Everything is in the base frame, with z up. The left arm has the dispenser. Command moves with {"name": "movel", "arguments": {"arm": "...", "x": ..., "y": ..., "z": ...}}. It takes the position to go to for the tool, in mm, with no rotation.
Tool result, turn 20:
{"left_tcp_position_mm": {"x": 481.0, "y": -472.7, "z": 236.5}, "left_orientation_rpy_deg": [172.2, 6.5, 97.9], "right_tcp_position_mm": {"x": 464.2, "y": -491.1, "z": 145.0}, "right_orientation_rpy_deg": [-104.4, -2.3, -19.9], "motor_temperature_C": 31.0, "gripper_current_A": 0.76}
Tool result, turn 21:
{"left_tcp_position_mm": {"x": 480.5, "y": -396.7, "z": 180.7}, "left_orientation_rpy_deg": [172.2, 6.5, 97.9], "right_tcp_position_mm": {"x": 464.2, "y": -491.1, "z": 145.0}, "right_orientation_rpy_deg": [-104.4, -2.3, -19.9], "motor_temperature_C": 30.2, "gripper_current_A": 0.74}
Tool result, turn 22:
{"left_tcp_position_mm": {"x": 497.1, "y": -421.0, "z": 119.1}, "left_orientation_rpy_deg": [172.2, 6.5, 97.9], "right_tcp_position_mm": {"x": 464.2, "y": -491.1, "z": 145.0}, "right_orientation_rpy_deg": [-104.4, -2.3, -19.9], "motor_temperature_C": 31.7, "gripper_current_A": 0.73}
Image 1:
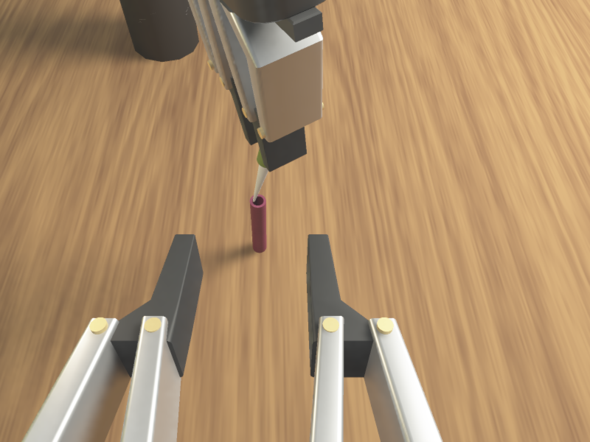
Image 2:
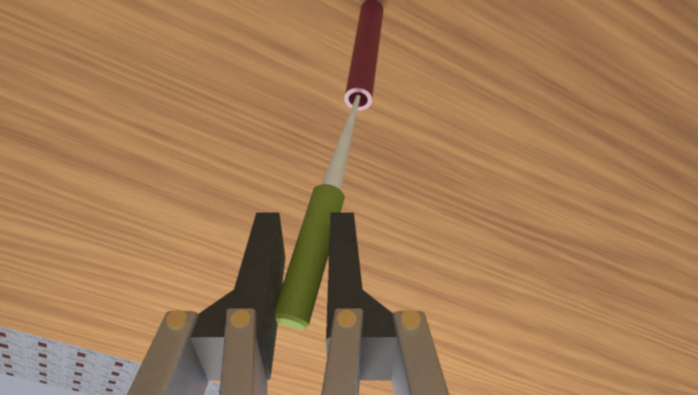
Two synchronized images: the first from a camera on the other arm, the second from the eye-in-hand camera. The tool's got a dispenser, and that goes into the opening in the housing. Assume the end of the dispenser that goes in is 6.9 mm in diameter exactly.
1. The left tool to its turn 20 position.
{"name": "movel", "arguments": {"arm": "left", "x": 481.0, "y": -472.7, "z": 236.5}}
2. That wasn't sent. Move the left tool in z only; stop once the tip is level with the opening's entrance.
{"name": "movel", "arguments": {"arm": "left", "x": 497.1, "y": -421.0, "z": 117.6}}
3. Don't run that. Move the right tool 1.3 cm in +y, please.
{"name": "movel", "arguments": {"arm": "right", "x": 464.2, "y": -478.1, "z": 145.0}}
